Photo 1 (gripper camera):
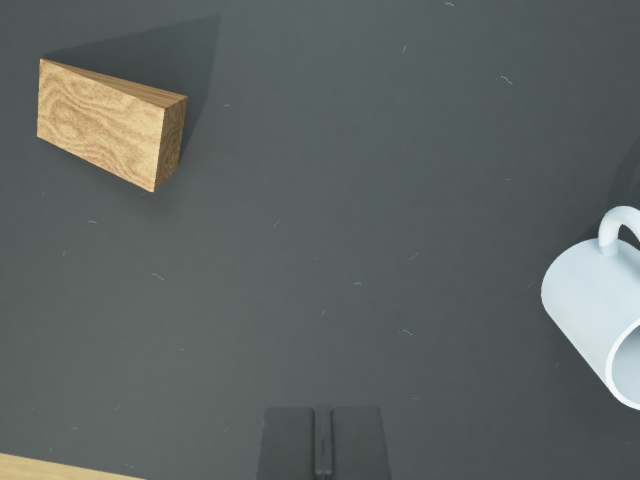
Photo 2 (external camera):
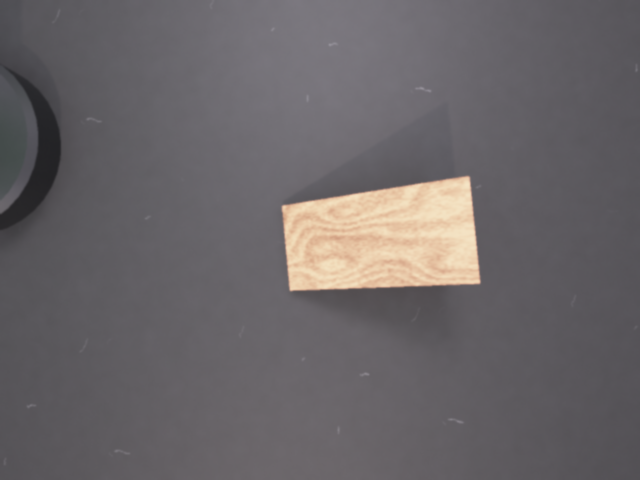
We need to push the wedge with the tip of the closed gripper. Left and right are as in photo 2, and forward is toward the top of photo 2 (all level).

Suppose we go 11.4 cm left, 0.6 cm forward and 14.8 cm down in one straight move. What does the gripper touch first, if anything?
Nothing
